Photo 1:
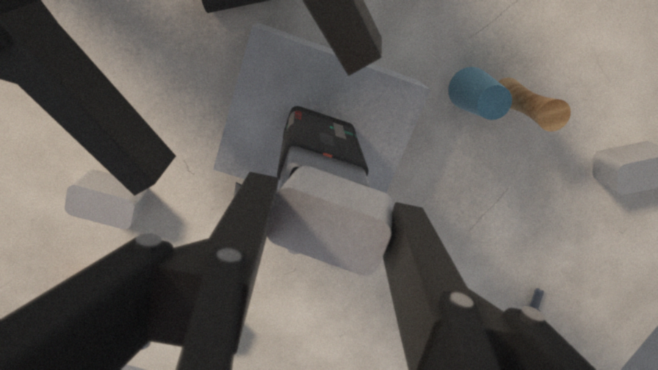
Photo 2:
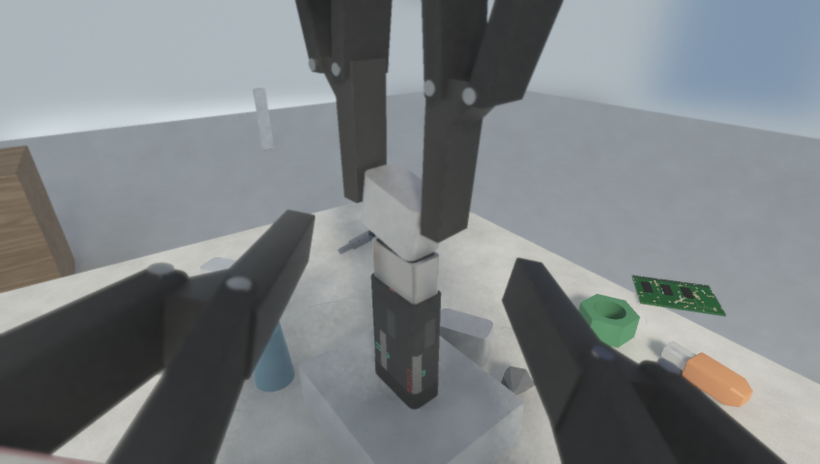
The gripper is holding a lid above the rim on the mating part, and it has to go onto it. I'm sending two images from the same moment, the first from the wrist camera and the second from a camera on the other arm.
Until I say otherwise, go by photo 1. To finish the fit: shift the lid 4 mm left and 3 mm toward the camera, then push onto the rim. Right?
No. Swing the lid's back end 11.3 degrees right and 5.8 degrees away from the camera, pivoting on its leading end. Roll it 2.3 degrees clockwise, as seen from its back end. Then make that move, and push it straight on.
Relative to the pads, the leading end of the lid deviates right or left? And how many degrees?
10.2 degrees right
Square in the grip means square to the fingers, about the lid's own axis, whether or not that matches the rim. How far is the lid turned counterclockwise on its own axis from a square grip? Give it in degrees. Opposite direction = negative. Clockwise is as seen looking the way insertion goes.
-4.4
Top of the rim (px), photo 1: [324, 192]
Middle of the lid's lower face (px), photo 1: [338, 204]
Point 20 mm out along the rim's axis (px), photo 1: [326, 219]
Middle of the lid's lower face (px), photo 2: [398, 233]
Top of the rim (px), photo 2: [404, 246]
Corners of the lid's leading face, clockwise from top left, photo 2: [357, 219], [390, 207], [442, 248], [407, 264]
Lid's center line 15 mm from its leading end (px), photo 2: [402, 204]
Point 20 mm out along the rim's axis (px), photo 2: [404, 202]
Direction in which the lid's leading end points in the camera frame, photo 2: [-0.13, 0.79, 0.60]
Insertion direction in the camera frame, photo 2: [0.00, 0.89, 0.45]
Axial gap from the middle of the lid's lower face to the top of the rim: 4 mm
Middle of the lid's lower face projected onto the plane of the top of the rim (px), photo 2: [398, 241]
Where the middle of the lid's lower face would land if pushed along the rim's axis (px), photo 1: [337, 199]
